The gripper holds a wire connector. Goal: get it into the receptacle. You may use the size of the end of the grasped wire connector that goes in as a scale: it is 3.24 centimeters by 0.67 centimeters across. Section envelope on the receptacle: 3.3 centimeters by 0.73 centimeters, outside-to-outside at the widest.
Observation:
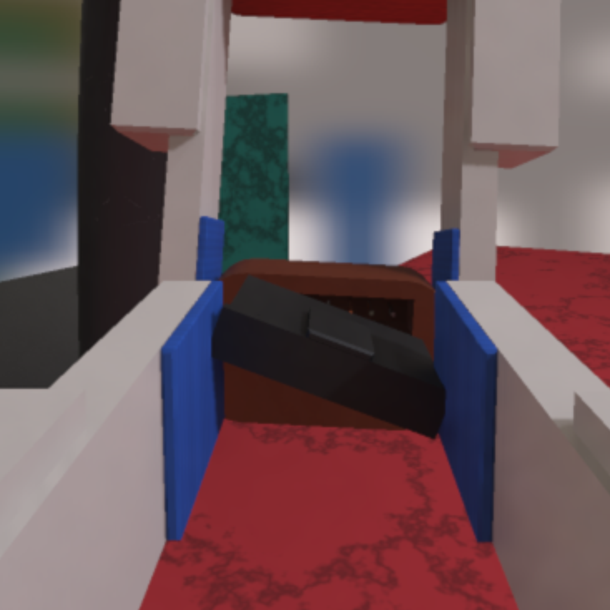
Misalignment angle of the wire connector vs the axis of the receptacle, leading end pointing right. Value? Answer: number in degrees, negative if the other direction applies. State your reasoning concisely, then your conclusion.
Leading end at (328, 324)
20 mm back along its center line: (329, 364)
If it were straight, that would be at (329, 364)
The difference has a component of 0.0 px right
At about 7.0 px/mm, that's 0.0 / 7.0 = 0.0 mm
Its rear end leans asin(0.0 / 20) = 0° that way
=> 0
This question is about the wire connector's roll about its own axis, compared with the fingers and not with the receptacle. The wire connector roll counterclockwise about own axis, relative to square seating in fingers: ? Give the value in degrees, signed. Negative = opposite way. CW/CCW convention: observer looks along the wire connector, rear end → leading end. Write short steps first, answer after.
Across its leading end, its midline runs from (242, 292) to (415, 356)
Square in the fingers, that would run from (236, 324) to (421, 324)
So it's rolled about 21° clockwise
=> -21
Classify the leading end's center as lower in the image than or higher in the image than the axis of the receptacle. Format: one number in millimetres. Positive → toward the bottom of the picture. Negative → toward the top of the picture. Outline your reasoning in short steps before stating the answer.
Leading end at (328, 324), receptacle at (329, 313)
Gap along the axis ≈ 13.4 mm
Pushed straight in, it lands at (328, 304)
Its miss has a component of 8.4 px toward the top of the picture
Scale that way ≈ 5.0 px/mm
Offset = 8.4 / 5.0 = 1.7 mm
=> -1.7
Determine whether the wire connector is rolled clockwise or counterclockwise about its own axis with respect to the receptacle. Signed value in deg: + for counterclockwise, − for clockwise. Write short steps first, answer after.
Across its leading end, its midline runs from (242, 292) to (415, 356)
Matched to the receptacle, that would run from (236, 319) to (421, 329)
So it's rolled about 18° clockwise
=> -18
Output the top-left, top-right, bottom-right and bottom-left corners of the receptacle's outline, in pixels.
(246, 290), (414, 299), (412, 335), (245, 327)
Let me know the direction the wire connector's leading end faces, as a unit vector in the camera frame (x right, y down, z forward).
[0.01, -0.08, 1.00]
